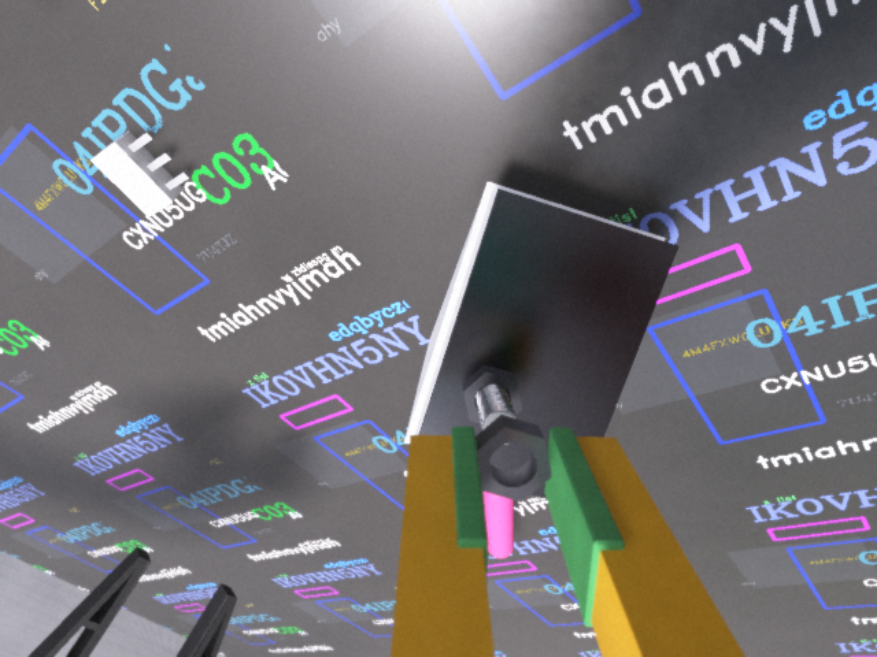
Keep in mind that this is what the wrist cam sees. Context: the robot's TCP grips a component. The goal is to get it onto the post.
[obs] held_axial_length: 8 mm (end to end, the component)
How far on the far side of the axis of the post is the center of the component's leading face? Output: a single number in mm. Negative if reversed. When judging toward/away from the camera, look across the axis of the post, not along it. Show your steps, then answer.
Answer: Leading end at (508, 449), post at (501, 428)
Gap along the axis ≈ 13.8 mm
Pushed straight on, it lands at (502, 428)
Its miss has a component of 0.3 px farther from the camera
Scale that way ≈ 3.62 px/mm
Offset = 0.3 / 3.62 = 0.1 mm
Final answer: +0.1
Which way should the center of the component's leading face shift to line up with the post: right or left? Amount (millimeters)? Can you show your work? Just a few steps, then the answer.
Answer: Leading end at (508, 449), post at (501, 428)
Gap along the axis ≈ 13.8 mm
Pushed straight on, it lands at (502, 428)
Its miss has a component of 1.1 px right
Scale that way ≈ 3.85 px/mm
Offset = 1.1 / 3.85 = 0.3 mm
Final answer: 0.3 mm left
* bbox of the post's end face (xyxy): [482, 411, 519, 445]
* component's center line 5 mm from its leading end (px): (511, 458)
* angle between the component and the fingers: 7°
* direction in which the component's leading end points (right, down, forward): [0.01, -0.21, 0.98]
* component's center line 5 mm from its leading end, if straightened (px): (511, 458)
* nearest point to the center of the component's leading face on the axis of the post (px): (507, 449)
